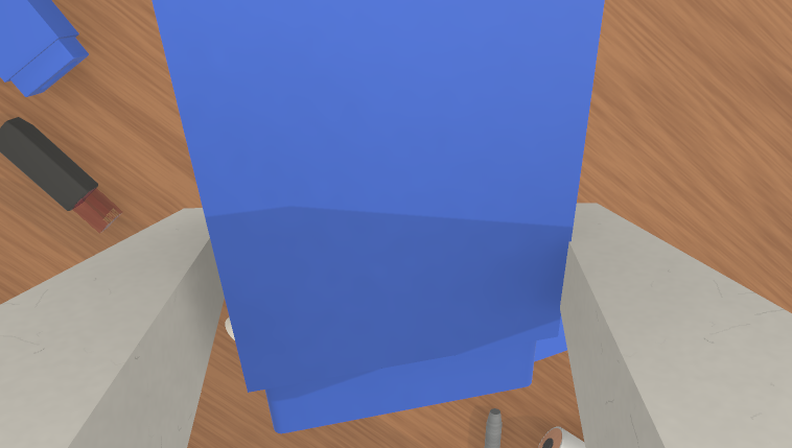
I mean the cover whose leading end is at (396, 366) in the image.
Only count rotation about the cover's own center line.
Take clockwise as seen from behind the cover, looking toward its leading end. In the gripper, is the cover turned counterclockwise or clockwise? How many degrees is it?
counterclockwise, 12°
